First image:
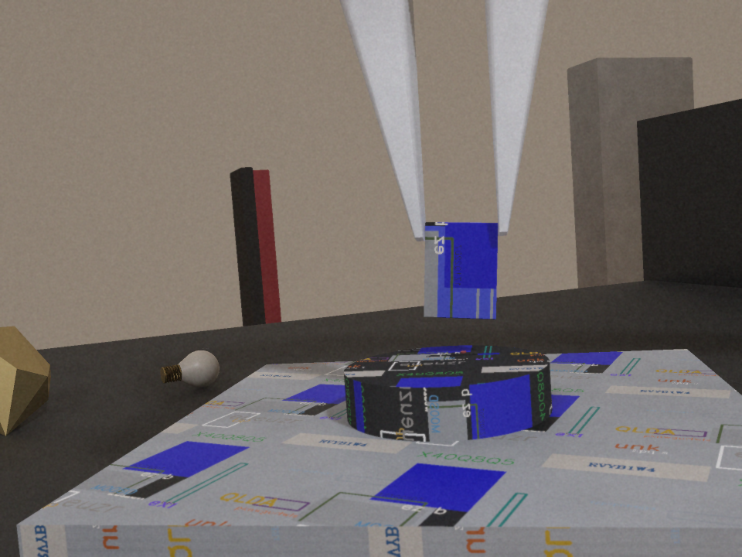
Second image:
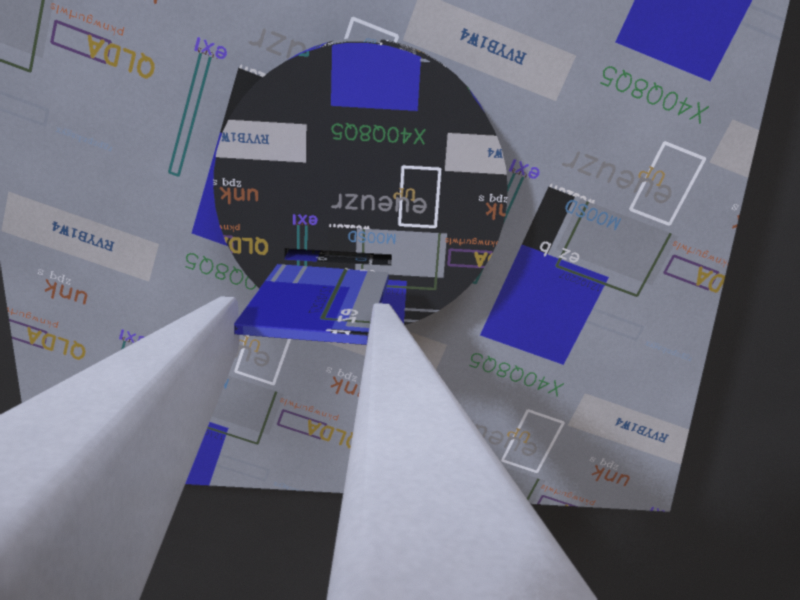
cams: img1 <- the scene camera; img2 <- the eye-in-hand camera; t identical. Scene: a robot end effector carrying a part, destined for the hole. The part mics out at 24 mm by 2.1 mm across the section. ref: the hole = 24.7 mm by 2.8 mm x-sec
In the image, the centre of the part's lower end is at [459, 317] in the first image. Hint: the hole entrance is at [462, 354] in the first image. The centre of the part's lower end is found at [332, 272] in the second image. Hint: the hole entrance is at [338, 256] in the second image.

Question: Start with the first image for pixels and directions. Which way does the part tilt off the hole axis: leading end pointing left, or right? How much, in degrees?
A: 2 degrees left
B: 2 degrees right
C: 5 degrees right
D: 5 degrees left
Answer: D
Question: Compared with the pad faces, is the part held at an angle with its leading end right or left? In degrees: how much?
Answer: Left, 5 degrees
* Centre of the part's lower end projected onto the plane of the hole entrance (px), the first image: [462, 355]
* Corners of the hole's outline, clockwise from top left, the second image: [284, 247], [392, 254], [391, 265], [284, 259]
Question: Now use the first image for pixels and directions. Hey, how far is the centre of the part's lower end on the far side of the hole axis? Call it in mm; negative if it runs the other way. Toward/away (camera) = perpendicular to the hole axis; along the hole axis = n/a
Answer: -0.9
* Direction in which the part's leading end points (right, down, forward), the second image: [0.10, -0.37, 0.92]
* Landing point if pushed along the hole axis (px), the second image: [338, 253]
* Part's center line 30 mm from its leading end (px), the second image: [302, 330]
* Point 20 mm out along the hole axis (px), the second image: [329, 289]
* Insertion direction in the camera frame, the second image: [0.02, -0.38, 0.92]
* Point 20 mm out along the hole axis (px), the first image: [458, 296]
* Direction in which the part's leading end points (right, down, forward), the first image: [-0.01, 1.00, 0.10]
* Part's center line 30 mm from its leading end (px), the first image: [461, 228]
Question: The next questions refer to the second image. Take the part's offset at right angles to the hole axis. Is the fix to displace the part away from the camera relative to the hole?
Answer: Yes
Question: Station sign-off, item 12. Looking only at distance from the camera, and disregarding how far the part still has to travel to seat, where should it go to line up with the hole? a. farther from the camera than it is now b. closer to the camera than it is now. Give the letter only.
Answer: a
